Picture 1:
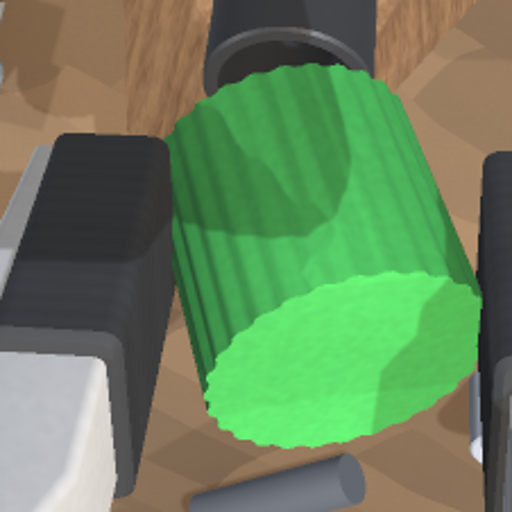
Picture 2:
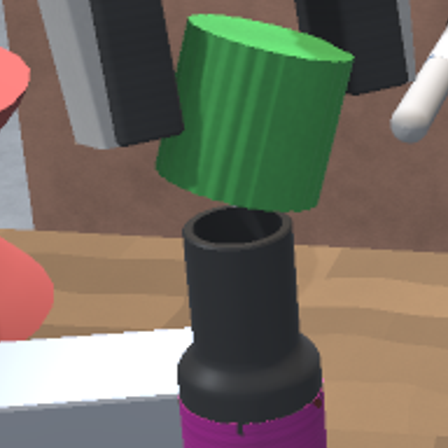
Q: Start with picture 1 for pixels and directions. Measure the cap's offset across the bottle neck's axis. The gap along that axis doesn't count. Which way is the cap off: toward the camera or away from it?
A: Away from the camera, 1 mm.
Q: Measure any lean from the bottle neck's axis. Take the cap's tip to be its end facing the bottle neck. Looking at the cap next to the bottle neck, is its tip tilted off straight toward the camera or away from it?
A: Its tip is tilted off away from the camera.
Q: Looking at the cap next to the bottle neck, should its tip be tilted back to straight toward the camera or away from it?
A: Its tip should be tilted back toward the camera.
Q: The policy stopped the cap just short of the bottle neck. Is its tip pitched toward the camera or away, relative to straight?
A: Its tip is pitched away from the camera.
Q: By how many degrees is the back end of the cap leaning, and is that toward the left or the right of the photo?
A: 19°, toward the right.
